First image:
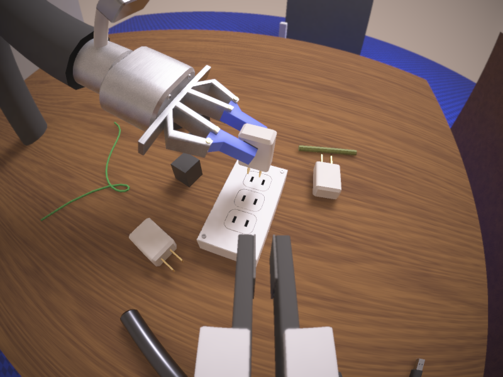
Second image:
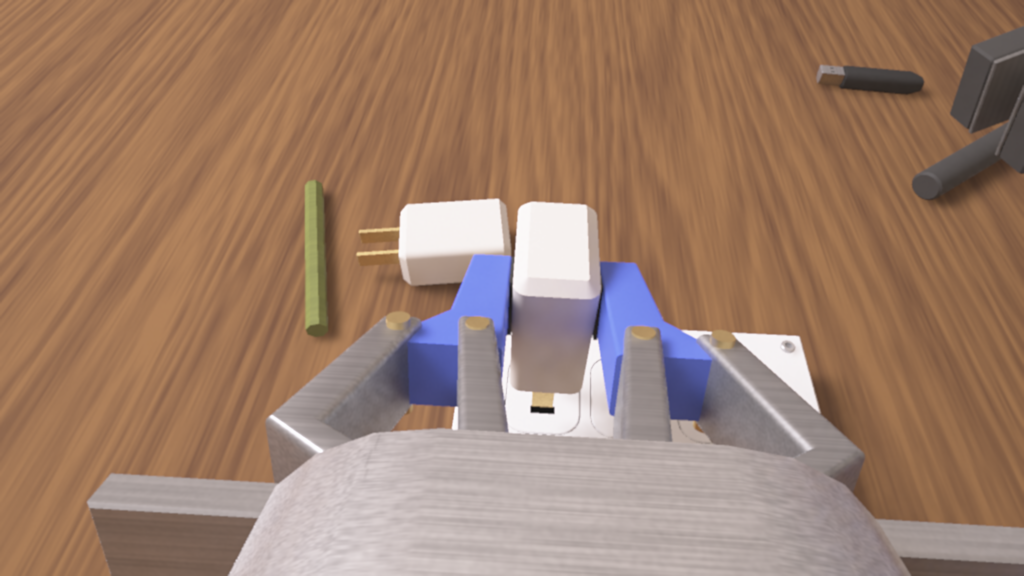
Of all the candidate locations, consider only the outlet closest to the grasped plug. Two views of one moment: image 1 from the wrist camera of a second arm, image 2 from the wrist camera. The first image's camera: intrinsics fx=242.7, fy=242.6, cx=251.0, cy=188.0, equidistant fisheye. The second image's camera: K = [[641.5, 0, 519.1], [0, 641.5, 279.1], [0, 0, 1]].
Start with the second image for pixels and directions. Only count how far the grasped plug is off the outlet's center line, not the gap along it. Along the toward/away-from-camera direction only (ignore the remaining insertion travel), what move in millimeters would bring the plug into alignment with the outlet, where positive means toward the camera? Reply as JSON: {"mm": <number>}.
{"mm": -4.1}

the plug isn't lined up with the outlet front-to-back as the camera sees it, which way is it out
forward, toward the camera

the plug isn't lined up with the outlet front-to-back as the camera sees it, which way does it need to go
back, away from the camera

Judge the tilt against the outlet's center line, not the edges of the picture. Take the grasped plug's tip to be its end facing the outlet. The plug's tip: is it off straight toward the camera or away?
Toward, by 2.1°.

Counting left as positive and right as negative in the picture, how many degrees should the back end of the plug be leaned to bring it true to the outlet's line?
2.0°
